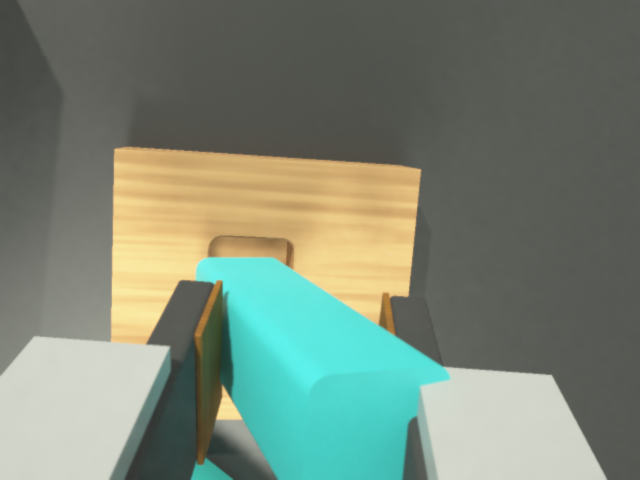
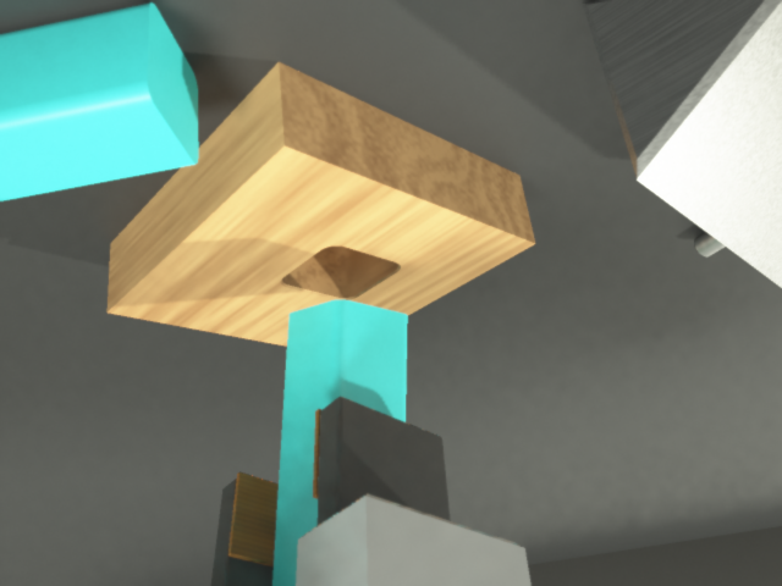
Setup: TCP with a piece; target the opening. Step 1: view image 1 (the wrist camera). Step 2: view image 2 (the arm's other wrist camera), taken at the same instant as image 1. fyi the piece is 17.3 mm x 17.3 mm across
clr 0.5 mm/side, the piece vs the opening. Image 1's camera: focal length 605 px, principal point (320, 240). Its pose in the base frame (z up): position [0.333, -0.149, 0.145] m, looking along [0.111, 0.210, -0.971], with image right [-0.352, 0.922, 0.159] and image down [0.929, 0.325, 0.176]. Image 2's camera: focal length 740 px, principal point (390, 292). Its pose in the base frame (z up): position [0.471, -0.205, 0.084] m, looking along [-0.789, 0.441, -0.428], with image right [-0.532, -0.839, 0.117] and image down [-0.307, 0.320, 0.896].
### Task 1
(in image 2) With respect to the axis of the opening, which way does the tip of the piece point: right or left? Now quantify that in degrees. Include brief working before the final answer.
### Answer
Tip at (347, 315)
10 mm back along its center line: (345, 367)
If it were straight, that would be at (353, 364)
The difference has a component of 7.4 px left
At about 5.44 px/mm, that's 7.4 / 5.44 = 1.4 mm
Its tail end leans asin(1.4 / 10) = 8° that way, so its tip points right
So: 8° right

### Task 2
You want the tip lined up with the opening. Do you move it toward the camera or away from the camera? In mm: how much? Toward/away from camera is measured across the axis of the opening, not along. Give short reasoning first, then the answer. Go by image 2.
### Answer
Image 2: tip at (347, 315), opening at (340, 275)
Image 1: tip at (237, 299), opening at (251, 279)
Let g be the gap along the axis, d the offset away from image 2's camera, and s the offset to the right in image 2
s ≈ 0.6 mm
In image 2 it looks 7.6 mm out along the axis: 0.89 g + 0.46 d = 7.6
In image 1 it looks -3.3 mm across the axis (right is positive): 0.9 d - 0.44 s = -3.3
Solving: g = 10.3 mm, d = -3.4 mm
So: 3.4 mm away

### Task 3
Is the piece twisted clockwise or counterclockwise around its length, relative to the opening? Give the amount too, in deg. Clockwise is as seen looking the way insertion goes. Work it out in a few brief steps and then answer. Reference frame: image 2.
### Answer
Across its tip, its midline runs from (310, 306) to (382, 322)
Matched to the opening, that would run from (310, 306) to (382, 322)
So it's rolled about 0°
So: 0°

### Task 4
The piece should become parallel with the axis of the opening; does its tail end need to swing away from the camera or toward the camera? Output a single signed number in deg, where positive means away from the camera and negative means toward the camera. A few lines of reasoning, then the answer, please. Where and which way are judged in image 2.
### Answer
If it were straight, the piece would be seen about 66° from end-on
It's seen about 76° from end-on
Its tail end leans 76 - 66 = 10° away from the camera, so its tip points toward the camera
So: -10
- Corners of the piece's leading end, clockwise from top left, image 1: (196, 257), (281, 257), (276, 338), (192, 343)
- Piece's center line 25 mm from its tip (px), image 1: (276, 340)
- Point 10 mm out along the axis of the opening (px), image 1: (253, 291)
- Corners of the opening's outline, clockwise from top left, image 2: (276, 283), (331, 243), (404, 266), (348, 301)
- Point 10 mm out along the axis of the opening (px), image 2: (345, 320)
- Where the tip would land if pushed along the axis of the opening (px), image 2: (343, 266)
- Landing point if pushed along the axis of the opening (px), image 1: (236, 286)
